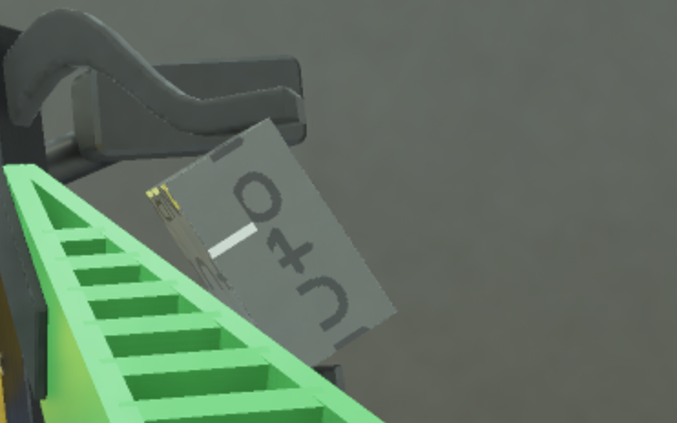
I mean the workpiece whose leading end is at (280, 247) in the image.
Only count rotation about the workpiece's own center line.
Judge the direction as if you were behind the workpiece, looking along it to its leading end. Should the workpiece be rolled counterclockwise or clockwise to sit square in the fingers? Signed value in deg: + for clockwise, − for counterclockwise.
-26
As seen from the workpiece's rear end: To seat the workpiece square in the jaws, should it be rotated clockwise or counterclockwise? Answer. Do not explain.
Counterclockwise
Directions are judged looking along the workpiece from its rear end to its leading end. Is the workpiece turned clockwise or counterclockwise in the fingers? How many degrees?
Clockwise, 26 degrees
